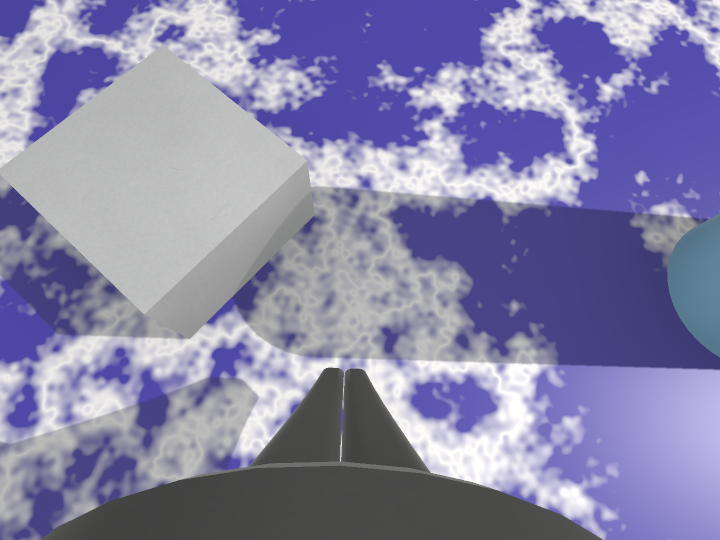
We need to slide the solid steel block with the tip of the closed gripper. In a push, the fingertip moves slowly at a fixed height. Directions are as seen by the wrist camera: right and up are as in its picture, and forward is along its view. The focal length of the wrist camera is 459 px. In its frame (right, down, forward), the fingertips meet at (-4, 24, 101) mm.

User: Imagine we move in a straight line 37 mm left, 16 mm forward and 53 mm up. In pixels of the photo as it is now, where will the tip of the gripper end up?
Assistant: (199, 158)

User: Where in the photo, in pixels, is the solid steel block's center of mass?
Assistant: (176, 195)

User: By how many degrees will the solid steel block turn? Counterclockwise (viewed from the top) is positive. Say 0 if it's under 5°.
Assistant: 19
